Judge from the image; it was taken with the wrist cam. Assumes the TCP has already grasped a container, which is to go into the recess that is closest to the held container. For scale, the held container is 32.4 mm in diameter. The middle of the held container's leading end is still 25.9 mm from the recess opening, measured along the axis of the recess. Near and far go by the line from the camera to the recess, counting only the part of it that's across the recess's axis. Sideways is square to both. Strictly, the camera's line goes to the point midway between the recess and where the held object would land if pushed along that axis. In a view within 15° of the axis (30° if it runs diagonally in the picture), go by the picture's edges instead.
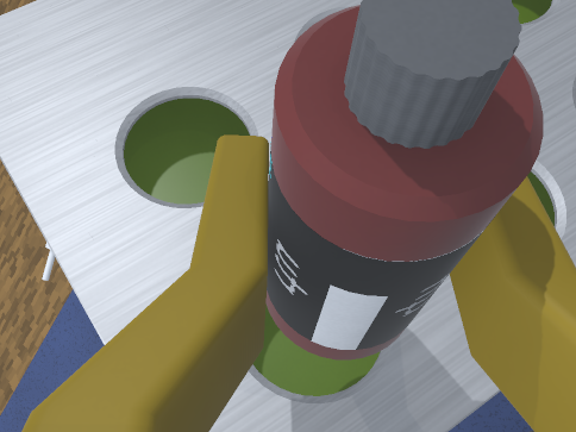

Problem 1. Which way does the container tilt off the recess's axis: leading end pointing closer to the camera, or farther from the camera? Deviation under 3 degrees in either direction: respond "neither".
neither
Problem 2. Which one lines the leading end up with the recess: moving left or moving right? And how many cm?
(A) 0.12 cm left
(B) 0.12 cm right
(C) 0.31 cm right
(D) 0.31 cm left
D
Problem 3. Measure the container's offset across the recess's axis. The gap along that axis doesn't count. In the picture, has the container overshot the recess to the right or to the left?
It has overshot to the right.
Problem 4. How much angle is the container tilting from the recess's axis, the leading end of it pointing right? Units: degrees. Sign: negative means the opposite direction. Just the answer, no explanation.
0
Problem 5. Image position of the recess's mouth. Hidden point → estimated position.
(312, 319)
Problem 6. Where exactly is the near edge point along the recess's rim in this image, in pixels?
(287, 389)
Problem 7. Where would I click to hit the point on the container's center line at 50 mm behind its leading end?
(384, 165)
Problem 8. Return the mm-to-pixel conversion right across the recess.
4.0
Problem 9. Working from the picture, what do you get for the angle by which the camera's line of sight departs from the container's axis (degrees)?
22 degrees
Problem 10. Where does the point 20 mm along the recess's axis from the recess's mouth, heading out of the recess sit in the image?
(321, 292)
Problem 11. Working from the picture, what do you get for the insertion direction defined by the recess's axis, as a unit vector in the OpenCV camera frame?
[-0.04, 0.45, 0.89]
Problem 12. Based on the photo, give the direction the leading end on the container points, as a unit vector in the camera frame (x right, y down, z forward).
[-0.04, 0.45, 0.89]
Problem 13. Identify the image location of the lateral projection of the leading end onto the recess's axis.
(324, 283)
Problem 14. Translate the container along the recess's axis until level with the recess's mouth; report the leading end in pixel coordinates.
(324, 322)
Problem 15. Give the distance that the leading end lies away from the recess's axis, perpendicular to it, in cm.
0.31 cm
